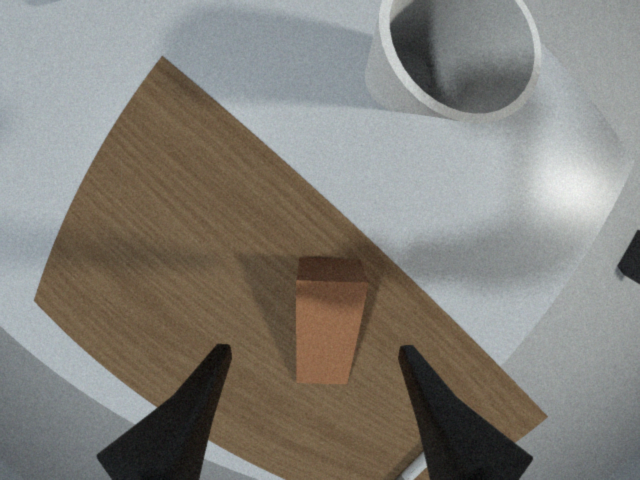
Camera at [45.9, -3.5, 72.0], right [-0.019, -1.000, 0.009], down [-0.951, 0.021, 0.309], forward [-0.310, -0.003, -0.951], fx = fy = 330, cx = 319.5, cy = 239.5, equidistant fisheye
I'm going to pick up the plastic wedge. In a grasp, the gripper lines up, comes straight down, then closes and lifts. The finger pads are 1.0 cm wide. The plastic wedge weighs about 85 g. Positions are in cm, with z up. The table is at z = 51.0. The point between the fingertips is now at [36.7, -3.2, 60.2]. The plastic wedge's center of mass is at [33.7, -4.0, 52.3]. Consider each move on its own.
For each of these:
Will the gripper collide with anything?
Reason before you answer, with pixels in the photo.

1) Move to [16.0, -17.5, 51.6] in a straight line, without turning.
Path of the gripper's tip: [315, 354] to [454, 443]
Height above the table: 9.2 cm to 0.6 cm
Nothing is in the way.
Answer: No

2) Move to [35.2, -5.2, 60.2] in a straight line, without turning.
Path of the gripper's tip: [315, 354] to [358, 377]
Height above the table: 9.2 cm to 9.2 cm
Nothing is in the way.
Answer: No
